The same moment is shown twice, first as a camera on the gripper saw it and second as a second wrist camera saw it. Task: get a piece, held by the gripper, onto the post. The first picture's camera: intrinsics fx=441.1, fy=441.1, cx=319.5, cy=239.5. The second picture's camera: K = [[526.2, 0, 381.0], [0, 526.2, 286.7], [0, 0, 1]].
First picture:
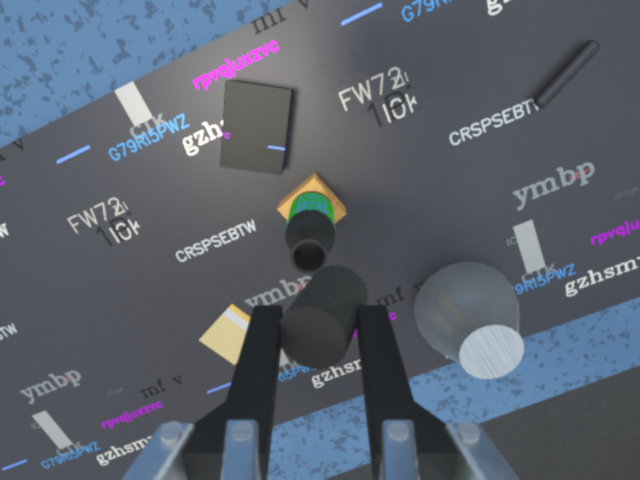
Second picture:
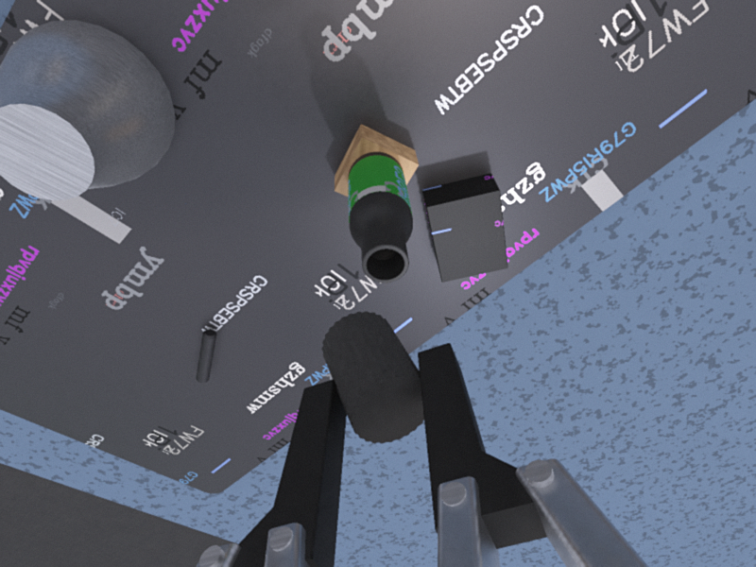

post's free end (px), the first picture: (309, 257)
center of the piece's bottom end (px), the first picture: (338, 292)
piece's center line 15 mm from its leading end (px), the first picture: (326, 313)
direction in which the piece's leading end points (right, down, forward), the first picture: [0.30, -0.34, 0.89]
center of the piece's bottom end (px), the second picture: (357, 342)
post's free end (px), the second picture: (385, 264)
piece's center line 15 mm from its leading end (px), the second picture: (374, 374)
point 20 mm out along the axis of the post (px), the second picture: (389, 302)
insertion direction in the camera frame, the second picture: [-0.06, -0.61, 0.79]
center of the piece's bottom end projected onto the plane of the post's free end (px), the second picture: (355, 275)
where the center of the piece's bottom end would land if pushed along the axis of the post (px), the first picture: (335, 256)

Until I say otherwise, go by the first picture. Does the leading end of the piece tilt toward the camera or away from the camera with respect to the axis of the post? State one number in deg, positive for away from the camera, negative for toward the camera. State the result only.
0

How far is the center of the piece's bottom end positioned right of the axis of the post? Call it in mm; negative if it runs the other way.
11

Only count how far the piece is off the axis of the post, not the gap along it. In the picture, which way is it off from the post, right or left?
right

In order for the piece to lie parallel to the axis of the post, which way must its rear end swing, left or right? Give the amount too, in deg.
17° right

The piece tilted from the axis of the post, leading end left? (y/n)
no

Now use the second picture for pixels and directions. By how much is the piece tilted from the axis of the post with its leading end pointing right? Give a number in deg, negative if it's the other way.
-16
